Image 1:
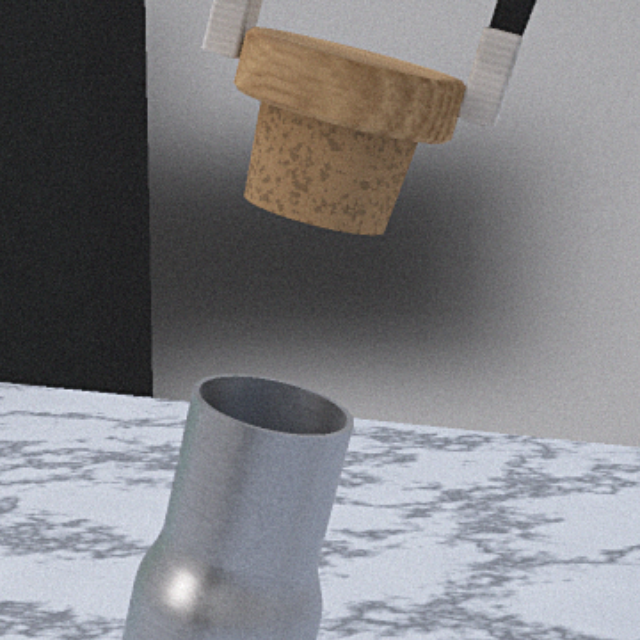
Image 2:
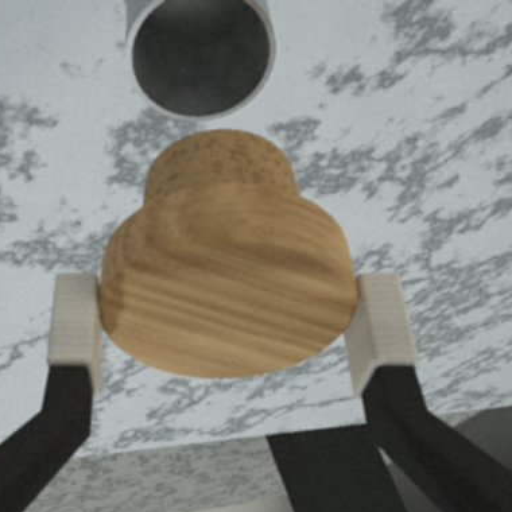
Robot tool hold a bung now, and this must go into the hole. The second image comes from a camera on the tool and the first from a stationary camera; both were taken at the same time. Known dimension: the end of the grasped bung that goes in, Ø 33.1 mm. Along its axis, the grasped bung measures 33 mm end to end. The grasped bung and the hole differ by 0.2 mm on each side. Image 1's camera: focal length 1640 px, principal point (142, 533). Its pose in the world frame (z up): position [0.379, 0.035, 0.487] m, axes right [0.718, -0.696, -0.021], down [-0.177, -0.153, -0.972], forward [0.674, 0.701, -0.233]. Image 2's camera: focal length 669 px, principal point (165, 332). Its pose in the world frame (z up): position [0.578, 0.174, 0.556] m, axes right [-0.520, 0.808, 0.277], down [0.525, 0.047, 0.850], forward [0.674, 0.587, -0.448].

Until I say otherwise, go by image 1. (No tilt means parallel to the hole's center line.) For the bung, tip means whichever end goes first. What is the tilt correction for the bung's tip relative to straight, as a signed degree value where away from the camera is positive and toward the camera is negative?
+3°

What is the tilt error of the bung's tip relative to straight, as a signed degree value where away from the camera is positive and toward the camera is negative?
-3°

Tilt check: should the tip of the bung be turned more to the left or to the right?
right

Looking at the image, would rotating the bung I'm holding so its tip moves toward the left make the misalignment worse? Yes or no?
Yes

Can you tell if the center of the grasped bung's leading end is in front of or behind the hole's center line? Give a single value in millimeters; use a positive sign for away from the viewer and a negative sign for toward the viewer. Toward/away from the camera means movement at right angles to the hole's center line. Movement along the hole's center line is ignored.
2.5

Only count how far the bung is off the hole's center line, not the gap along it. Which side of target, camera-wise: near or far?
Far.
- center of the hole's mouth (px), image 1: (273, 404)
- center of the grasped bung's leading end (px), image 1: (313, 213)
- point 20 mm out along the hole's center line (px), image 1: (293, 318)
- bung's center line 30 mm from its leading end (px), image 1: (353, 70)
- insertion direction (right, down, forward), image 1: [-0.19, 0.89, 0.41]
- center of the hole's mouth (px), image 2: (200, 58)
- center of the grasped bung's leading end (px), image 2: (218, 186)
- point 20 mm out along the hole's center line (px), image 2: (206, 109)
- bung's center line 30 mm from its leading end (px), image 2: (225, 306)
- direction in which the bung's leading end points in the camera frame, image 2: [0.00, -0.85, 0.53]
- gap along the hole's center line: 42.5 mm
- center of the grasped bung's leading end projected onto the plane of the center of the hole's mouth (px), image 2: (205, 67)
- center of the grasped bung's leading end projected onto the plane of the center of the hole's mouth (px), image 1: (270, 400)
